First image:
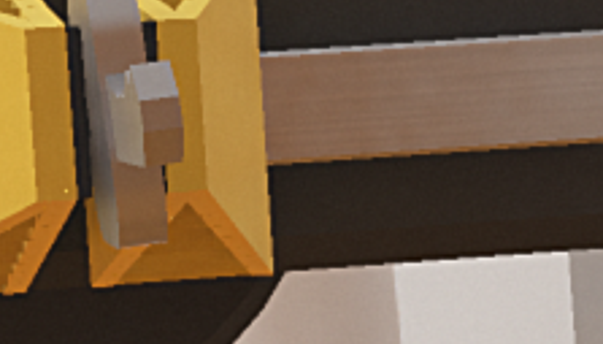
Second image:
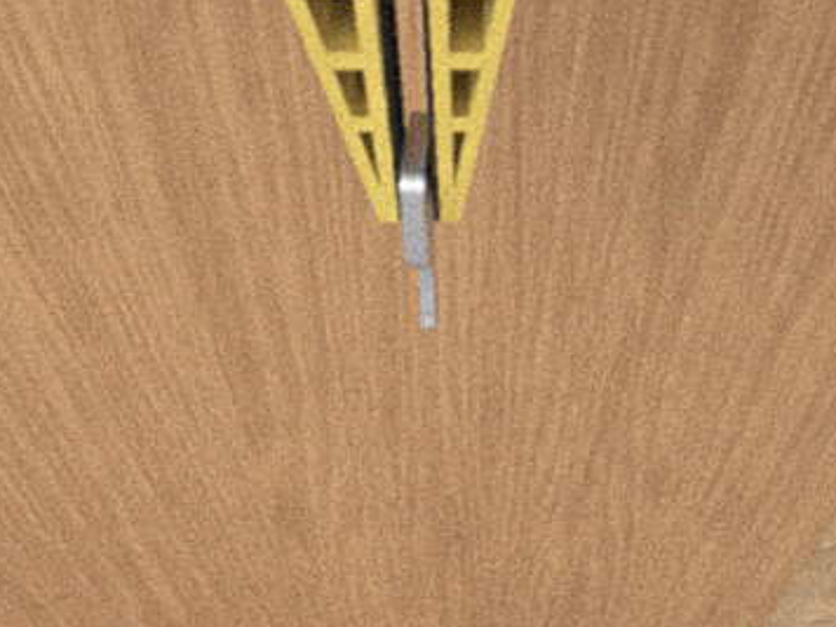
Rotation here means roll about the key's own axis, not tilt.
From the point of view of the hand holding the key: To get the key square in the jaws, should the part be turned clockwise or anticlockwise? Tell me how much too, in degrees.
Anticlockwise, 4.3°
